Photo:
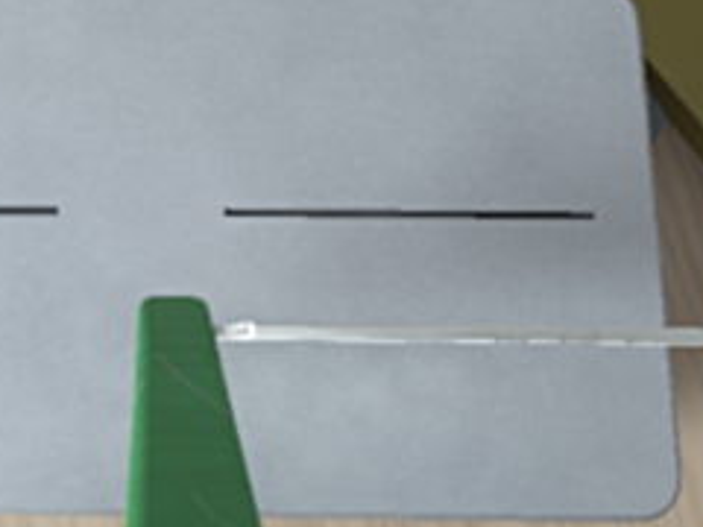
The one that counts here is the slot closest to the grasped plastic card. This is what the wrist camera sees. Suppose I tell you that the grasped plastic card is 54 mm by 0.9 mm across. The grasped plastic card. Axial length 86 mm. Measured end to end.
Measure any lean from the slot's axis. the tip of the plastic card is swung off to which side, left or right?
left

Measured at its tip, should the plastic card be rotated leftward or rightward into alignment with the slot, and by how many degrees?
Rightward, 2.4°

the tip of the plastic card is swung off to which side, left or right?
left

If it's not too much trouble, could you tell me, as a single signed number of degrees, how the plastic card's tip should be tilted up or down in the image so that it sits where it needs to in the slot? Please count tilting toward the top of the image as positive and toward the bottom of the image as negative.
-3.1°

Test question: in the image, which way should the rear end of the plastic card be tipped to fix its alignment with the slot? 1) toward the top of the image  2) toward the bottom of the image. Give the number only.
1

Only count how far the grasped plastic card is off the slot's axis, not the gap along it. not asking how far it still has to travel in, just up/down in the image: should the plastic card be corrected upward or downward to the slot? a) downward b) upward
b

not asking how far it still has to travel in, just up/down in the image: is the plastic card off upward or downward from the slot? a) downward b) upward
a

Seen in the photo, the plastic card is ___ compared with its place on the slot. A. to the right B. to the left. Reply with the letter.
B
